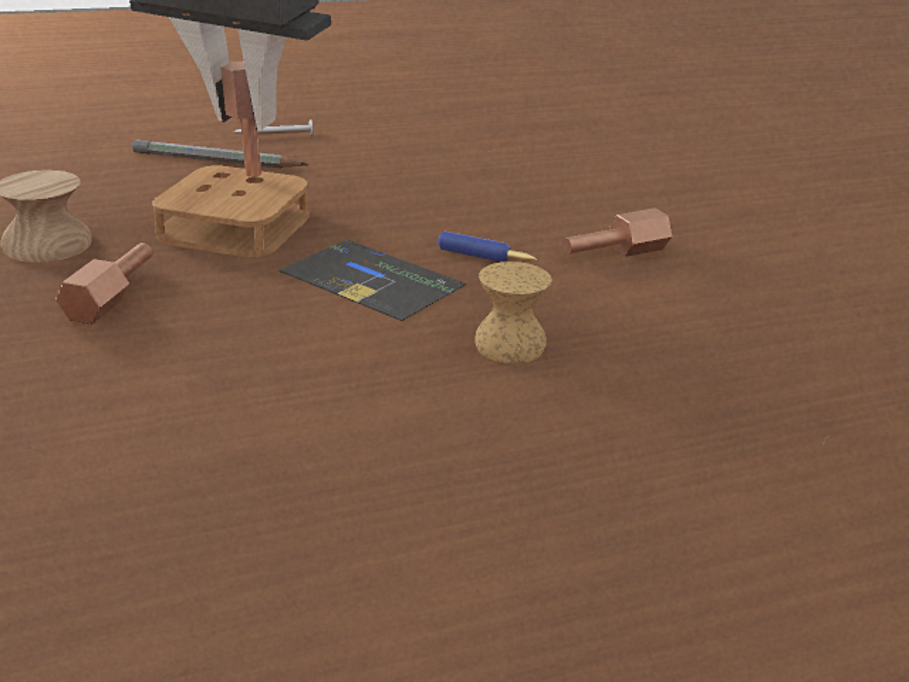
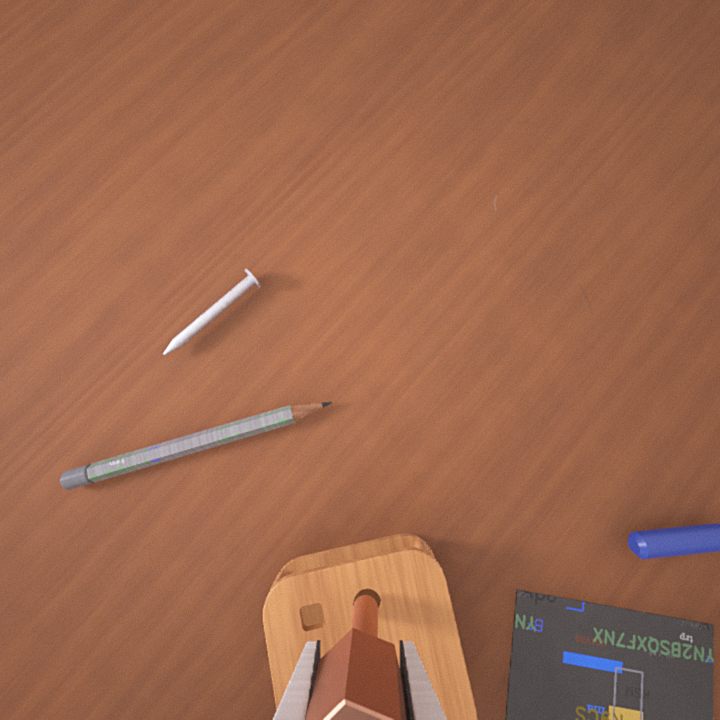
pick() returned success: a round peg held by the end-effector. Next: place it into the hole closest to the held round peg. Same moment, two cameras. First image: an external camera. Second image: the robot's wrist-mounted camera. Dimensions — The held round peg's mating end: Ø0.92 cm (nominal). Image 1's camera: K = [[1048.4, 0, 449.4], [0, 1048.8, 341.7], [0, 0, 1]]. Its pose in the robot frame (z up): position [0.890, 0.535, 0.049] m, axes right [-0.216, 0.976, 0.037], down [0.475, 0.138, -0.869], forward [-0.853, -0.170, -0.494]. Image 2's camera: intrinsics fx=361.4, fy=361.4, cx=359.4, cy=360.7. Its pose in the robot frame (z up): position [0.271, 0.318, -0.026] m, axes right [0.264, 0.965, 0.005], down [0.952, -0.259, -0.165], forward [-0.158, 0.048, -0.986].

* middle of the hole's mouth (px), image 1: (254, 180)
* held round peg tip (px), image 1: (253, 174)
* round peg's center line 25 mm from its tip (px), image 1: (249, 133)
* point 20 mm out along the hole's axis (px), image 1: (252, 147)
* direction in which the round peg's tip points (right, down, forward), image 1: [0.01, 0.88, 0.47]
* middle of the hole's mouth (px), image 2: (367, 604)
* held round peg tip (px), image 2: (365, 608)
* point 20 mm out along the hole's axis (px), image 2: (368, 634)
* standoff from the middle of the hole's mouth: 3.5 mm
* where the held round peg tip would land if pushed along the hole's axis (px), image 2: (365, 603)
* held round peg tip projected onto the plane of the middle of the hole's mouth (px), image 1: (253, 179)

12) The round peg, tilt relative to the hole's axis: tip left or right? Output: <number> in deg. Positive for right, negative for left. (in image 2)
+3

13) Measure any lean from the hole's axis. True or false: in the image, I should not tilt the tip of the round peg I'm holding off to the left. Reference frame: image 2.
False

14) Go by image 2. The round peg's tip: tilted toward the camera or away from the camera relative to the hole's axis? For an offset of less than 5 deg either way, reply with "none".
none
